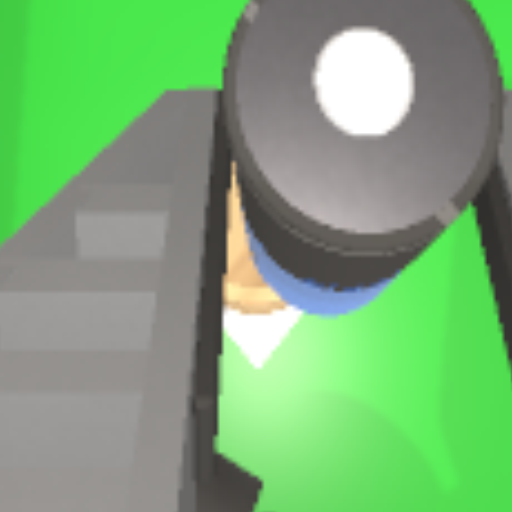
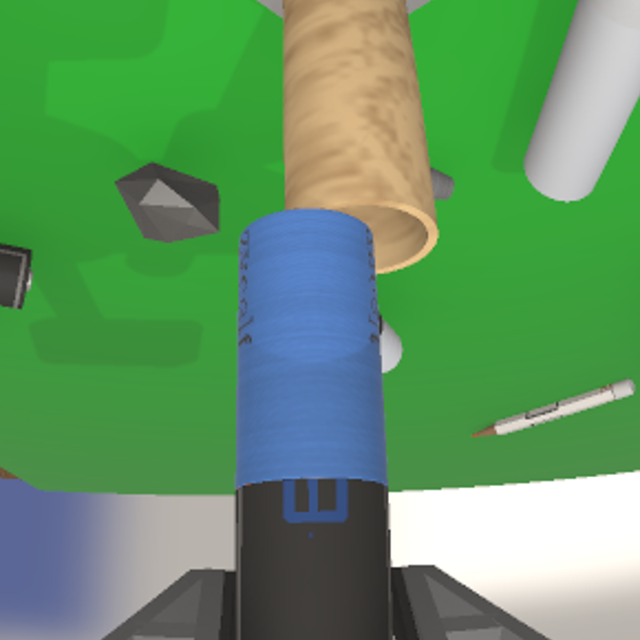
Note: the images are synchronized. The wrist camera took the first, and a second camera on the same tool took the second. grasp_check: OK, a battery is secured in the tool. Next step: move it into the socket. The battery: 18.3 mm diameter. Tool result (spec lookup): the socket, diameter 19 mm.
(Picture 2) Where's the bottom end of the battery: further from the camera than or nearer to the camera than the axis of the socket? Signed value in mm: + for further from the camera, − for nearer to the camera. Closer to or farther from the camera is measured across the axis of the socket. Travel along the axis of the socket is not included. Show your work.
Tip at x=306, y=239, socket at x=361, y=241
Gap along the axis ≈ 1.6 mm
Pushed straight in, it lands at x=305, y=230
Its miss has a component of 13.3 px nearer to the camera
Scale that way ≈ 3.58 px/mm
Offset = 13.3 / 3.58 = 3.7 mm
Answer: -3.7
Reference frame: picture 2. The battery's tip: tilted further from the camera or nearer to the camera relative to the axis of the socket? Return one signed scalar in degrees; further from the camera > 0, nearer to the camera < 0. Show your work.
If it were straight, the battery would be seen about 60° from end-on
It's seen about 62° from end-on
Its rear end leans 62 - 60 = 2° further from the camera, so its tip points nearer to the camera
Answer: -2
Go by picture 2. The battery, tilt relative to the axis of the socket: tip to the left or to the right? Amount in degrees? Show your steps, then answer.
Tip at x=306, y=239
30 mm back along its center line: x=311, y=457
If it were straight, that would be at x=309, y=456
The difference has a component of 1.6 px to the right
At about 8.28 px/mm, that's 1.6 / 8.28 = 0.2 mm
Its rear end leans asin(0.2 / 30) = 0° that way
Answer: 0°
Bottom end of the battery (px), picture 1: x=325, y=217
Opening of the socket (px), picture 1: x=255, y=188
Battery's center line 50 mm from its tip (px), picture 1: x=350, y=129
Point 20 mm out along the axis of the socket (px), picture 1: x=254, y=164
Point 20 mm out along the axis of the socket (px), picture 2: x=368, y=374
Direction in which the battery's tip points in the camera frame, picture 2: [0.00, -0.87, 0.49]
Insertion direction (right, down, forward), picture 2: [0.01, -0.86, 0.52]
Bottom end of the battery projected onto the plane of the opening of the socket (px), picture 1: x=325, y=218
